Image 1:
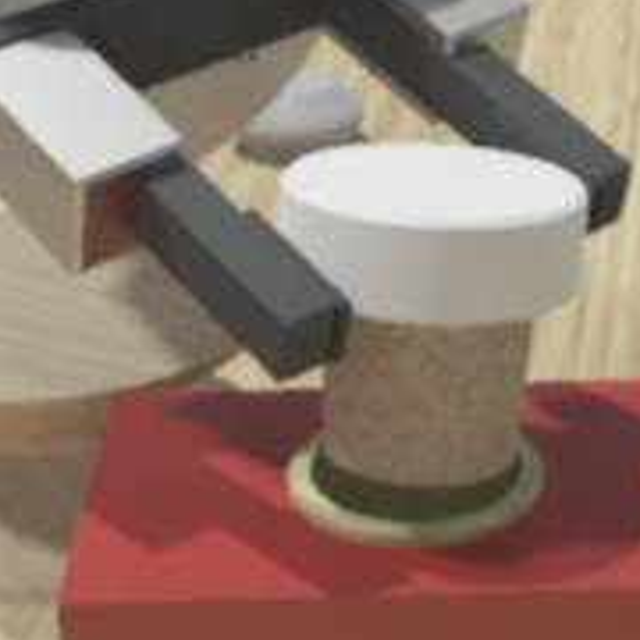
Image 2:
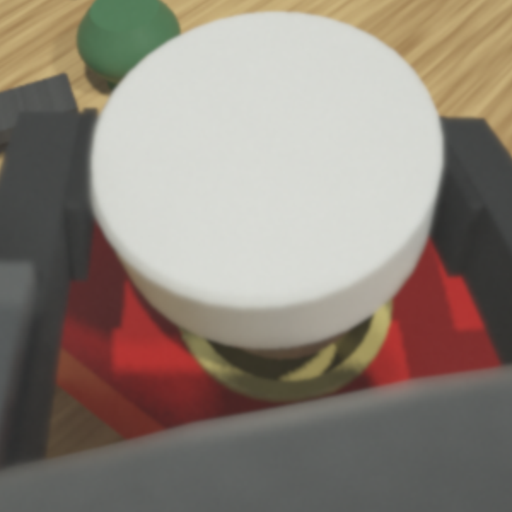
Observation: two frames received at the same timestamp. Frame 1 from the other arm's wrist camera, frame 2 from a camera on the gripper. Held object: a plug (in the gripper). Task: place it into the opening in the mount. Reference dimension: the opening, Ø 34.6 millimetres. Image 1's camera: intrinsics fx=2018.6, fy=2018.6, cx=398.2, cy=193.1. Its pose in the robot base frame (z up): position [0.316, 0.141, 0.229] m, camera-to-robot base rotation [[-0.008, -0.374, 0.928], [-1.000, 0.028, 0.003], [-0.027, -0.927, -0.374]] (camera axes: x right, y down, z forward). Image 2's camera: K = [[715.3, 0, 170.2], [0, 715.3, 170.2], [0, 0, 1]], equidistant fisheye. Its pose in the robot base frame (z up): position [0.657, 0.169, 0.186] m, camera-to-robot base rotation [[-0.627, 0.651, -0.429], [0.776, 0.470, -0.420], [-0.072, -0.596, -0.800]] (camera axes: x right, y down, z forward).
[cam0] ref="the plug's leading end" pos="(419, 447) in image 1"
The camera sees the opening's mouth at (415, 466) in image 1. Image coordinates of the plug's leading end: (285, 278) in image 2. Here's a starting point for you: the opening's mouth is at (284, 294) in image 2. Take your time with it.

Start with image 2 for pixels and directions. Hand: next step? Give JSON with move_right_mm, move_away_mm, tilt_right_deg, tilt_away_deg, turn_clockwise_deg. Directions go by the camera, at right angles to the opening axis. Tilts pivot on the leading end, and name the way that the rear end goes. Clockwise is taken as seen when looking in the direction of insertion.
{"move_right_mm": 0.3, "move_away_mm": -1.1, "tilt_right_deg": 7, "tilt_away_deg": 4, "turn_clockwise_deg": 0}
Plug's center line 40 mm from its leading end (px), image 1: (433, 207)
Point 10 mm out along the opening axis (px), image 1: (413, 412)
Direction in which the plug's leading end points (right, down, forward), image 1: [-0.05, 0.96, 0.26]
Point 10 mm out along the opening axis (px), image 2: (288, 268)
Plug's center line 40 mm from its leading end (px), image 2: (263, 154)
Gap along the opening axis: 4 mm
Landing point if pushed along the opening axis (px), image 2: (283, 288)
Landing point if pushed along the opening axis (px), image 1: (420, 469)
